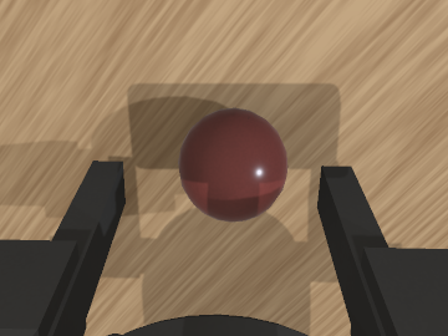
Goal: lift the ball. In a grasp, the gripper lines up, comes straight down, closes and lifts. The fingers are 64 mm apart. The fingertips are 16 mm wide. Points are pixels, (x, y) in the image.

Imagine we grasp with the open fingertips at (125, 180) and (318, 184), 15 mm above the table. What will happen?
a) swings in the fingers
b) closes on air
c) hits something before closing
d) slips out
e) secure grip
e
